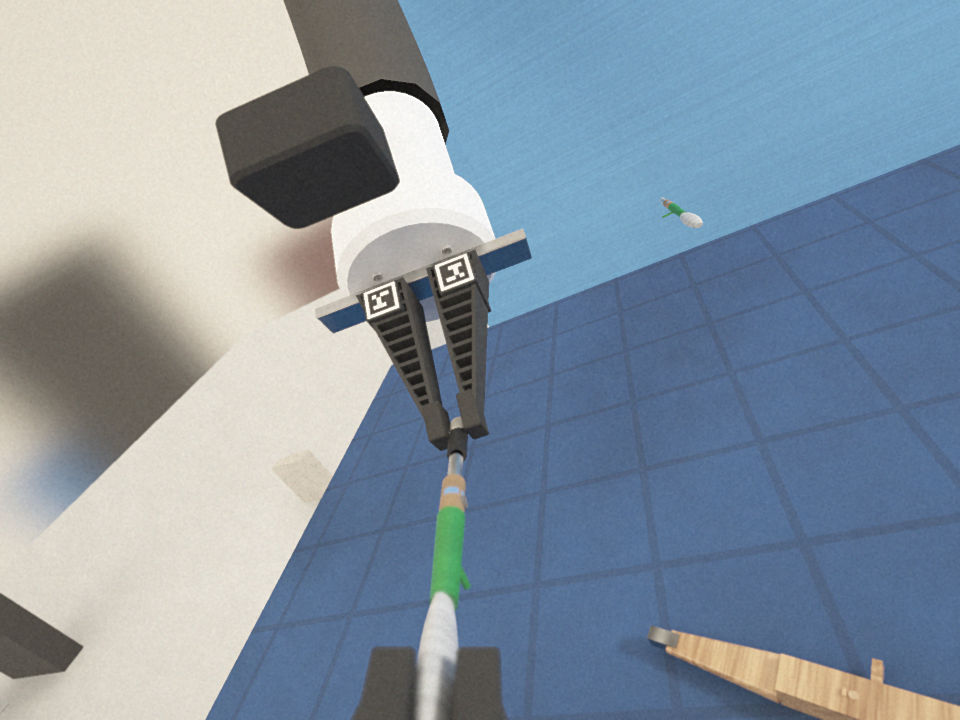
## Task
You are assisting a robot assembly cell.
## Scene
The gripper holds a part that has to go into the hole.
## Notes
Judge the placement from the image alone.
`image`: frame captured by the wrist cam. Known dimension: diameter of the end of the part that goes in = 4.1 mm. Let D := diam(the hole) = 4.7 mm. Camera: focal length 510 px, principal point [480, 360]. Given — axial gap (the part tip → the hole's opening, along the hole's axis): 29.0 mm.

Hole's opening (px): [456, 454]
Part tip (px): [456, 457]
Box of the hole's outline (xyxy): [450, 449, 463, 460]
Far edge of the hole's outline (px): [456, 460]
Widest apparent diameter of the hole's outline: 13 px
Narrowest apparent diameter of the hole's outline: 11 px
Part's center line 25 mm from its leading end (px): [451, 509]
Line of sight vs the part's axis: 31 degrees
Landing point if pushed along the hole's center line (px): [460, 414]

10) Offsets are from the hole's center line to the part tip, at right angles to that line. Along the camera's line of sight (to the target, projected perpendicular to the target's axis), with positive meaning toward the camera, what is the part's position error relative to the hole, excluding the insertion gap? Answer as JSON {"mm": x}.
{"mm": 16.3}

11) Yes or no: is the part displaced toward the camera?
Yes
